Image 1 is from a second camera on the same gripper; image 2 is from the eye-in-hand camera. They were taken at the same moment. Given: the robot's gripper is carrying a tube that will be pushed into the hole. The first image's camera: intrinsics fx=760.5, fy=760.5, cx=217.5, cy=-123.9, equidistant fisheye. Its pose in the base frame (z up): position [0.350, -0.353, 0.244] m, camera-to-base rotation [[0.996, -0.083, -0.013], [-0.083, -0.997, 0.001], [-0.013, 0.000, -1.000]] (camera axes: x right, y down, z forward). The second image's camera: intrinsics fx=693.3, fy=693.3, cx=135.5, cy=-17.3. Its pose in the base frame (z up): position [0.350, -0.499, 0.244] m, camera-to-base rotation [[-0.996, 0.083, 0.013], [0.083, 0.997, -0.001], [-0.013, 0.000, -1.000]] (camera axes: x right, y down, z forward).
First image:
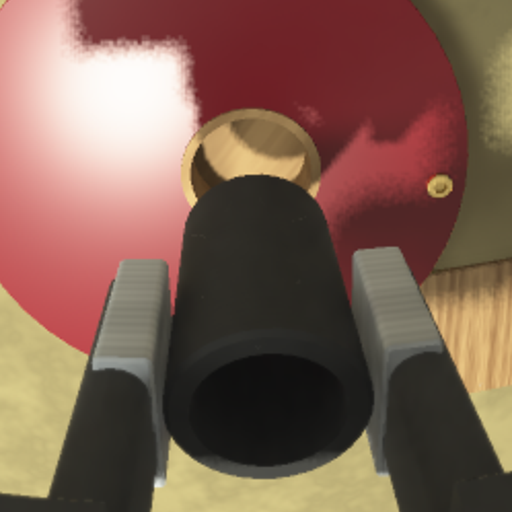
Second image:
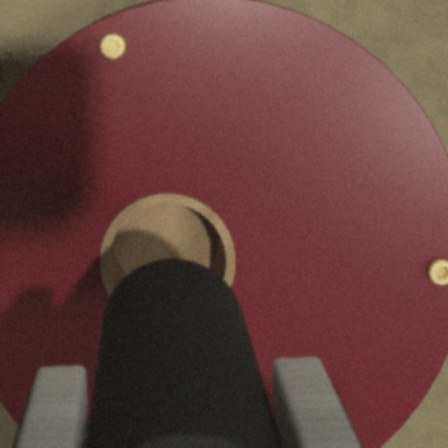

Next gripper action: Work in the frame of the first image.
It's lined up and straight, so push it straight in.
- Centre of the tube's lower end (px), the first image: [256, 238]
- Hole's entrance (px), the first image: [251, 174]
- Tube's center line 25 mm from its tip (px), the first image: [260, 301]
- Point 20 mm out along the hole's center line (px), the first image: [253, 208]
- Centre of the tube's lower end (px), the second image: [173, 330]
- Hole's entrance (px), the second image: [167, 261]
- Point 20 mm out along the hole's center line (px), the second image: [170, 296]
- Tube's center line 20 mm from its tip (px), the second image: [177, 386]
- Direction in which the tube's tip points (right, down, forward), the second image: [0.01, 0.00, 1.00]
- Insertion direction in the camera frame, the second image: [0.01, 0.00, 1.00]
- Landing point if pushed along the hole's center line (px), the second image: [167, 261]
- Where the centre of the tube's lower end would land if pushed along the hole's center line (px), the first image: [251, 175]
